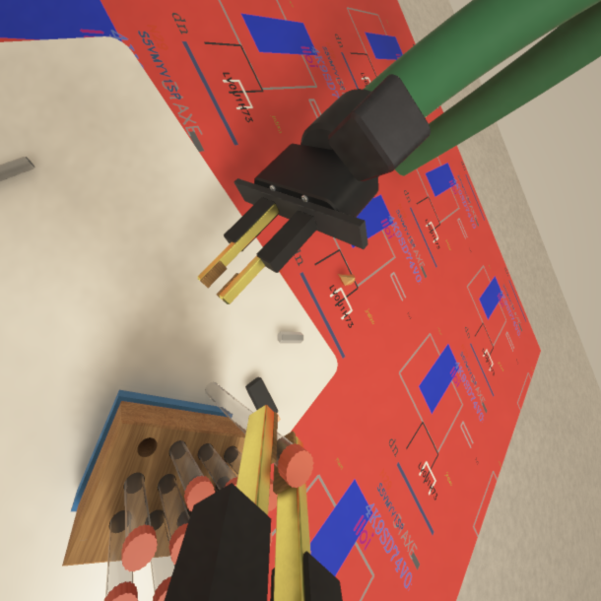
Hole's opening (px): (147, 447)
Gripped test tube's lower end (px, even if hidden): (211, 388)
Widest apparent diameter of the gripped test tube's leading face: 14 px
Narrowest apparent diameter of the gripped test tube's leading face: 11 px
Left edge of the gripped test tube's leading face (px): (205, 389)
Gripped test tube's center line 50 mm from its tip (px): (244, 418)
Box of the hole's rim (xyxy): [137, 437, 157, 457]
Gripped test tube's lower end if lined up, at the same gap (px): (147, 447)
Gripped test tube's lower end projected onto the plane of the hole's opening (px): (211, 388)
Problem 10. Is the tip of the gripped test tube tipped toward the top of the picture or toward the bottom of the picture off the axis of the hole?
Up
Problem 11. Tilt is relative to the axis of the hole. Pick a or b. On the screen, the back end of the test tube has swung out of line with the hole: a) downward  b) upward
a
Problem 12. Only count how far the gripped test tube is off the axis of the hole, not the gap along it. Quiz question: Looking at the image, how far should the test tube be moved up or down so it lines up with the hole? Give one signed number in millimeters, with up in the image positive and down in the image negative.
-26.7 mm
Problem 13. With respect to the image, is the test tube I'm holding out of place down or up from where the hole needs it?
up
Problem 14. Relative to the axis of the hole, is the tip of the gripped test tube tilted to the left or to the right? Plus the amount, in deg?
Left, 1 degree
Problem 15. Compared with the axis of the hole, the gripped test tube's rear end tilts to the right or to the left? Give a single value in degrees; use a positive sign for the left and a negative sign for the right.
-1
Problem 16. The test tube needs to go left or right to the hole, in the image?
Left
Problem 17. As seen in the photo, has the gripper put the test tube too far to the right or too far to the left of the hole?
It has put it too far to the right.
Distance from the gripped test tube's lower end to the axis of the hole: 42.5 mm
